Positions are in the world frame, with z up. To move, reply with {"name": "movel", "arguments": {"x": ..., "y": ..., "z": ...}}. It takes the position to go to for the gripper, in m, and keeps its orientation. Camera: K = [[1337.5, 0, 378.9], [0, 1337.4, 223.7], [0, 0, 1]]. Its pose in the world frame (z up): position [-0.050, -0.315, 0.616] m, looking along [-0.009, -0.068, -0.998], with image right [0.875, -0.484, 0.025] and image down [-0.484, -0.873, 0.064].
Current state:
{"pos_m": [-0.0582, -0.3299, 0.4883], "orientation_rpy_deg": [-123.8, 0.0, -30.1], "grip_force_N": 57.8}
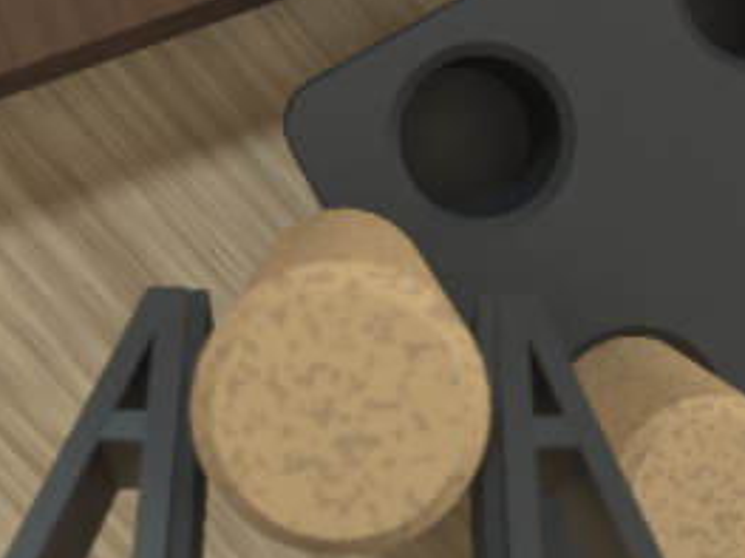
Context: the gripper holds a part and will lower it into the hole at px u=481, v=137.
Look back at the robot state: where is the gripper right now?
[-0.0582, -0.3299, 0.4883]

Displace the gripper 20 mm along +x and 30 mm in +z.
{"name": "movel", "arguments": {"x": -0.0382, "y": -0.3299, "z": 0.5183}}
